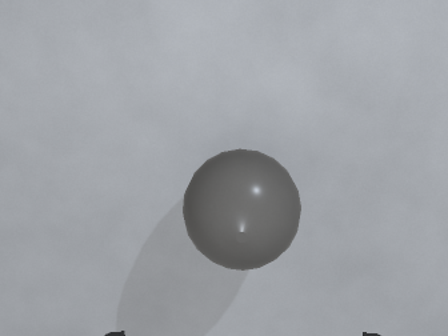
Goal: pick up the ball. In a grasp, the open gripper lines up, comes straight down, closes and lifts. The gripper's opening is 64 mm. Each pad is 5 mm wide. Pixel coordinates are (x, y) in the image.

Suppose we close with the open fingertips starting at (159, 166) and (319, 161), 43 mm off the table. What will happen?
The fingers miss it, and close on air.
